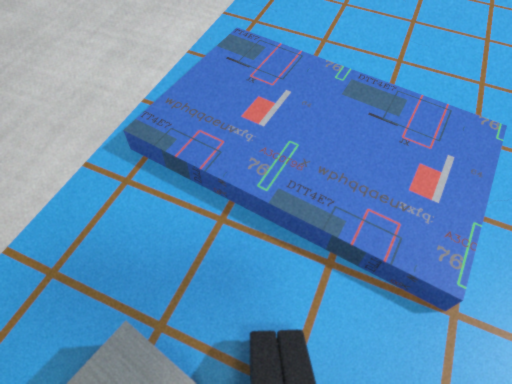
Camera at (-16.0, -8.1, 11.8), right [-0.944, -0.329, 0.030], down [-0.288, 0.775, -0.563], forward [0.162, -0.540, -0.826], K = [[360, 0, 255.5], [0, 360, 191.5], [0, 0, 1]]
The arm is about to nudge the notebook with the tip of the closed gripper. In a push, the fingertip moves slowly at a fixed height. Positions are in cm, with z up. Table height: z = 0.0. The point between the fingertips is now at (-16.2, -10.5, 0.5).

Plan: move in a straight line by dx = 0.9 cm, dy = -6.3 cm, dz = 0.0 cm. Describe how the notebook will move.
It slides along with almost no turn.

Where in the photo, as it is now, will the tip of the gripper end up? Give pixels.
(300, 175)
